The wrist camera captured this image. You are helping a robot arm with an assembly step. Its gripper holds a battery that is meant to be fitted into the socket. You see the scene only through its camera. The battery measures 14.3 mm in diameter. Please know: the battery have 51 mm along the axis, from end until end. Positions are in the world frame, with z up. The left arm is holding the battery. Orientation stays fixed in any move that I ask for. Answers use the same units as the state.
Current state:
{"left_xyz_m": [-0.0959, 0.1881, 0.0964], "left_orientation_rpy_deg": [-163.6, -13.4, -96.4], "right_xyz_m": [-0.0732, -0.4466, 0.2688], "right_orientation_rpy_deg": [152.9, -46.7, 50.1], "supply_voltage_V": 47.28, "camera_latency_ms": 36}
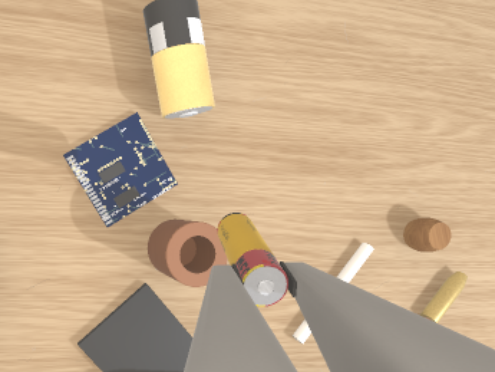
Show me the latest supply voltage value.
47.28 V

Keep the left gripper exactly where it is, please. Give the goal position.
[-0.0959, 0.1881, 0.0964]
